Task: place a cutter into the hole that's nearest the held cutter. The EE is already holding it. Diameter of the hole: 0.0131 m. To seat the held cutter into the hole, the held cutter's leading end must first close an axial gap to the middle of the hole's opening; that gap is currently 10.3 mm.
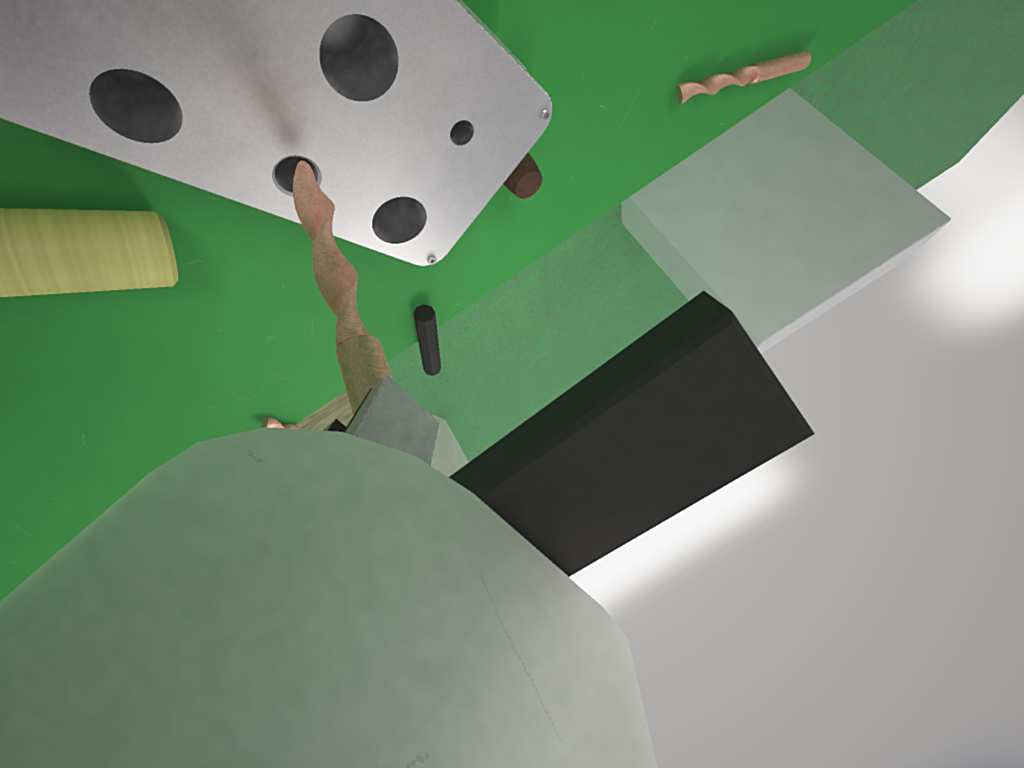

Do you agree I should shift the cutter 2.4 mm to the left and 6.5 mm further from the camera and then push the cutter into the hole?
No. Swing the cutter's tail end 4° to the right and 3° nearer to the camera, pivoting on its leading end. Then make that move, and guide it straight in.
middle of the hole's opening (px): (297, 177)
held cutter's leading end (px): (305, 176)
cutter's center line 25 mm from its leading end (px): (323, 234)
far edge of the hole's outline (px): (304, 194)
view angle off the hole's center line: 34°
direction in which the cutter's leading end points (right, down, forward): [-0.39, -0.83, 0.40]
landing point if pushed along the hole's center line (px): (297, 157)
